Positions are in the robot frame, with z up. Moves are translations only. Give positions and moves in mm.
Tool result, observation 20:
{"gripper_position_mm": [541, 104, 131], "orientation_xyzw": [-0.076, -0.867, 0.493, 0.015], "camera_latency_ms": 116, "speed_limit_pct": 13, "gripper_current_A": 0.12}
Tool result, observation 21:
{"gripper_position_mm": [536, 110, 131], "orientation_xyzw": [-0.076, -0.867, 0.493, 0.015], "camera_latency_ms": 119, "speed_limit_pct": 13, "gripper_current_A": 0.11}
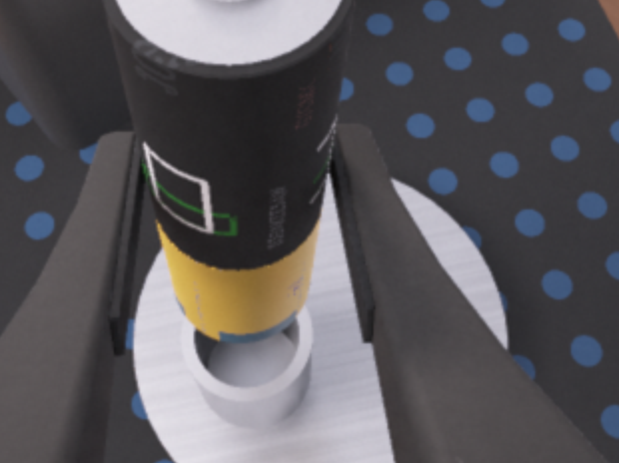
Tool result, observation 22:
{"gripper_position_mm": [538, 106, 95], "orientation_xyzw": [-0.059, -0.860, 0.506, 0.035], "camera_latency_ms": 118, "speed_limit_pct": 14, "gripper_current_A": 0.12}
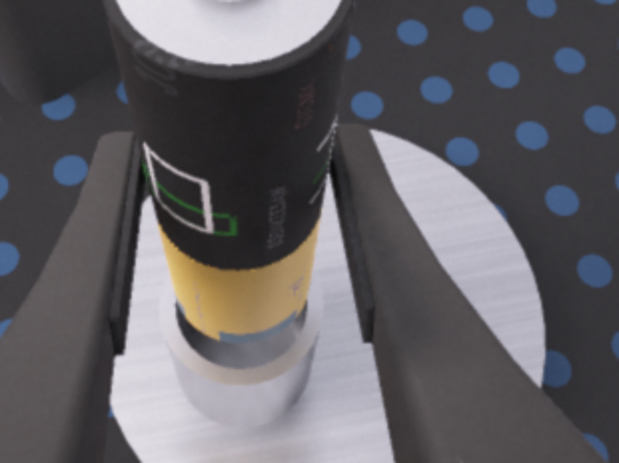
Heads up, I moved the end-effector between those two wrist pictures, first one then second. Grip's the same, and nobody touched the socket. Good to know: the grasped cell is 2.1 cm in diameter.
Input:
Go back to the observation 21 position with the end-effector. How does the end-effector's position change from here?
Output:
[-2, 4, 36]
